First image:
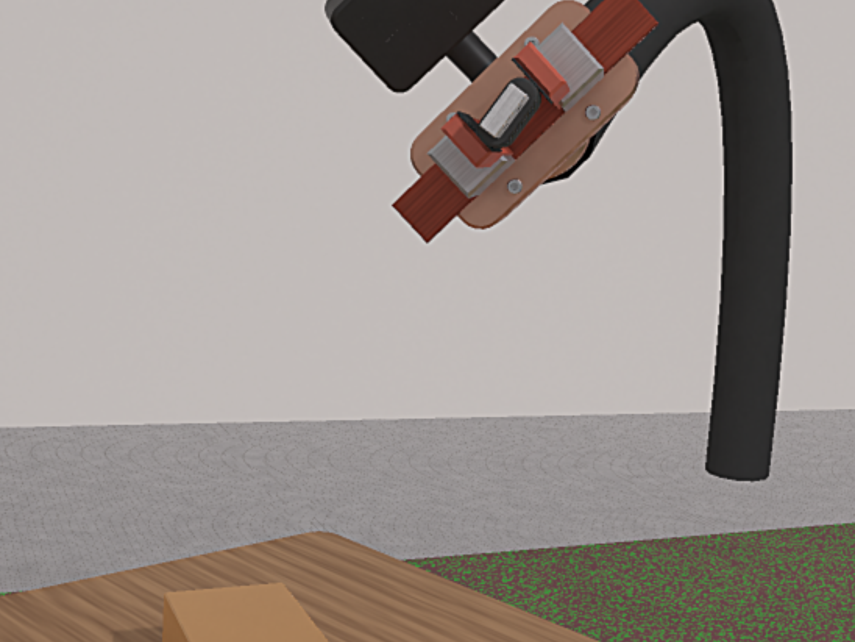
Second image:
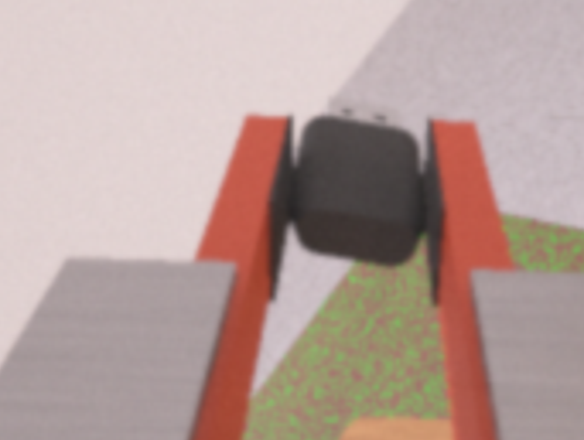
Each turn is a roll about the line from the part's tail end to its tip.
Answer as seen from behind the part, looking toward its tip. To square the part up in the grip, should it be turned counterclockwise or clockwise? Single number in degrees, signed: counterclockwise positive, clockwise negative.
9.5
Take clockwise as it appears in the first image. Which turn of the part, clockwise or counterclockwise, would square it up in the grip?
Clockwise
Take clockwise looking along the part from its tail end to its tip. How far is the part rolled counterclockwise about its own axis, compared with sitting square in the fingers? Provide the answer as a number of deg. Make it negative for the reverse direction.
-9.5
